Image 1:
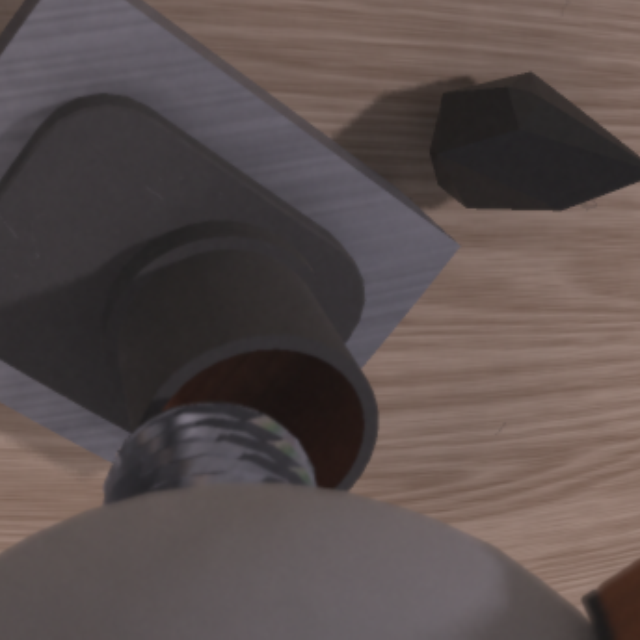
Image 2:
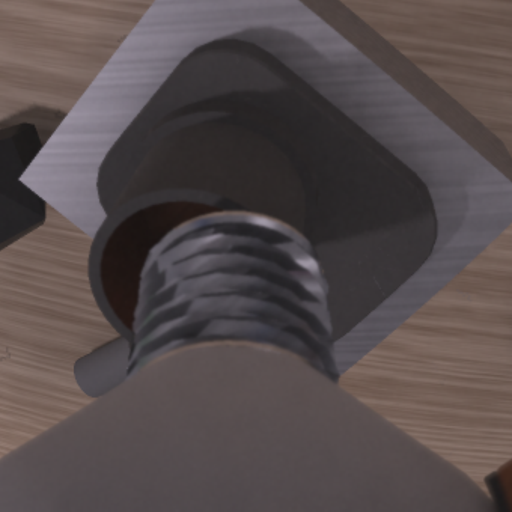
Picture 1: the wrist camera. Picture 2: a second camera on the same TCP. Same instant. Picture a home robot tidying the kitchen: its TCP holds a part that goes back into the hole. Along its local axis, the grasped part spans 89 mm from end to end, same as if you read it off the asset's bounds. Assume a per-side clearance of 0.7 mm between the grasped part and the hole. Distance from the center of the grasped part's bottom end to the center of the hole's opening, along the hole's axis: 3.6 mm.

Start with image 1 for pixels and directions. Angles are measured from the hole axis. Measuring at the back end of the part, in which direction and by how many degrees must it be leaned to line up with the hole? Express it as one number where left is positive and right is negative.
-4.7°
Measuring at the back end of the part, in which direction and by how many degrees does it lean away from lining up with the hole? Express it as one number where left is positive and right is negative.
+4.7°
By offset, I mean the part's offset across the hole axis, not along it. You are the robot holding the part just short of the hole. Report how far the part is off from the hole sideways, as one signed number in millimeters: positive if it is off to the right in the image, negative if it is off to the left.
-7.8 mm
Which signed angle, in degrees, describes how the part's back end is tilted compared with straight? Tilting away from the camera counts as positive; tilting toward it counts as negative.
-9.8°
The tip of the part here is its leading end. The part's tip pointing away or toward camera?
away
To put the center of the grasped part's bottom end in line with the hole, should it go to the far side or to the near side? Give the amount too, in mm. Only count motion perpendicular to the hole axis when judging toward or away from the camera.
1.6 mm to the near side
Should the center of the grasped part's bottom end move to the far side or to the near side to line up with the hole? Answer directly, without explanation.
near side
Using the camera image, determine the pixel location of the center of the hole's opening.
(260, 443)
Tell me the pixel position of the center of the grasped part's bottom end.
(209, 488)
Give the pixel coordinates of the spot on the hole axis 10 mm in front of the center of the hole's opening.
(278, 489)
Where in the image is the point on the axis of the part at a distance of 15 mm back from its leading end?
(215, 553)
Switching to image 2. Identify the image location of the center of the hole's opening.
(189, 283)
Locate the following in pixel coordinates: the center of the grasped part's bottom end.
(234, 280)
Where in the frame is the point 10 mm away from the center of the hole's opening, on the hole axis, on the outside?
(175, 321)
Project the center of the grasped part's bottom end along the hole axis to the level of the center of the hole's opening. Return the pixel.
(237, 267)
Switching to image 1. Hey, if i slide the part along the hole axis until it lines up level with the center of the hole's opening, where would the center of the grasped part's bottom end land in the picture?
(204, 472)
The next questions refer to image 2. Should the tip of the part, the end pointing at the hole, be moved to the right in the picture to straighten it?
Yes
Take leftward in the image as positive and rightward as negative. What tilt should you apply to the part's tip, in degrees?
-8.9°
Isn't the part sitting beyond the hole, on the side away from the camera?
No
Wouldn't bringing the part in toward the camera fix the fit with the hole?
No
